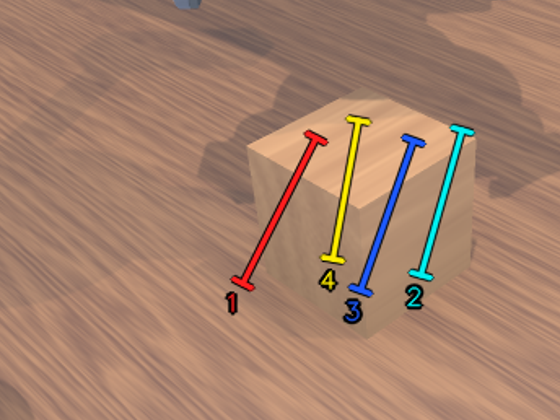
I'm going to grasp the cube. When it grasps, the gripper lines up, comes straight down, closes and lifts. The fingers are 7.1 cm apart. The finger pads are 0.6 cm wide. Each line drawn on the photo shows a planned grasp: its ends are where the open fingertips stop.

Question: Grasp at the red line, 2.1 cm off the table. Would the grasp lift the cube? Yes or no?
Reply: No
